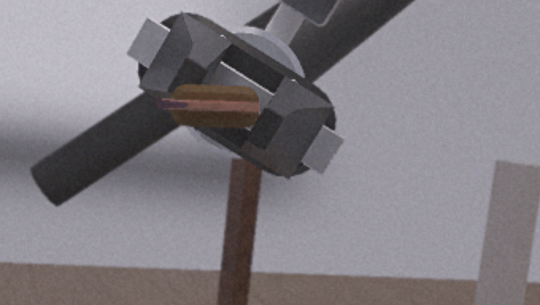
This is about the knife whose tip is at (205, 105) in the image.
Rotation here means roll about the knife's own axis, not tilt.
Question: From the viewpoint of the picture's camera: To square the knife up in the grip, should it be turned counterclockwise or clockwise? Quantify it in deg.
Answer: Clockwise, 30°

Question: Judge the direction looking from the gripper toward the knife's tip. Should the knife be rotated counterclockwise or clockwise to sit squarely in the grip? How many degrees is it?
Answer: Counterclockwise, 30°

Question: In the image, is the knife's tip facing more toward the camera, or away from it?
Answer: Toward
